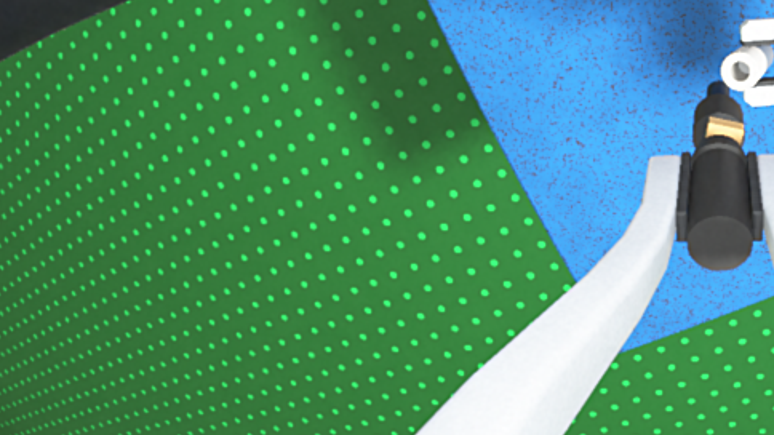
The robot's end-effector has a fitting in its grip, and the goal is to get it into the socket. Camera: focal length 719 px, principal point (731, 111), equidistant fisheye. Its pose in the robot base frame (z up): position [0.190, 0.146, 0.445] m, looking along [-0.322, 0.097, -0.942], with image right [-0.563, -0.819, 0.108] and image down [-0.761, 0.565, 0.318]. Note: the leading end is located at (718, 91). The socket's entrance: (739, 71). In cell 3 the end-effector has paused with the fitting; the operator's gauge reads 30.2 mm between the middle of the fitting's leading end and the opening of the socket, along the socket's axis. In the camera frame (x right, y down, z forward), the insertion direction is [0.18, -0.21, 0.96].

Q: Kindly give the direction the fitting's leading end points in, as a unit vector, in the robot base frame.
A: [0.01, -0.11, -0.99]
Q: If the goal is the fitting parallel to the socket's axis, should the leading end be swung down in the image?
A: yes
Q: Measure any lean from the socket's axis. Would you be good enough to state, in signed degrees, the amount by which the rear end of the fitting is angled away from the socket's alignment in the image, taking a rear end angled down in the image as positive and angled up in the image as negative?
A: +11°
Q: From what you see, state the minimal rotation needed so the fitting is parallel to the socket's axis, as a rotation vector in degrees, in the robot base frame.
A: [-3, 15, -2]
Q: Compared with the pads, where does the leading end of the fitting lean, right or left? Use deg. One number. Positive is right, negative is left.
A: 0
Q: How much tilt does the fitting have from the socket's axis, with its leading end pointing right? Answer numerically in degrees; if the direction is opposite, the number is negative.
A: -11
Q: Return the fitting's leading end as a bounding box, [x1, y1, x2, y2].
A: [706, 79, 729, 101]
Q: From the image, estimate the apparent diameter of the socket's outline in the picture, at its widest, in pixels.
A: 21
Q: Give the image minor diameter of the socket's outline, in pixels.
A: 20
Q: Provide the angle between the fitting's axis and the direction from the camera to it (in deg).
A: 21
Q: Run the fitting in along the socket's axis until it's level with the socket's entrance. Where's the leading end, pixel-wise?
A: (739, 71)
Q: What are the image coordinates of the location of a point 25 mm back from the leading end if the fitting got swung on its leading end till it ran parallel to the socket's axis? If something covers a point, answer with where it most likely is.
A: (693, 113)
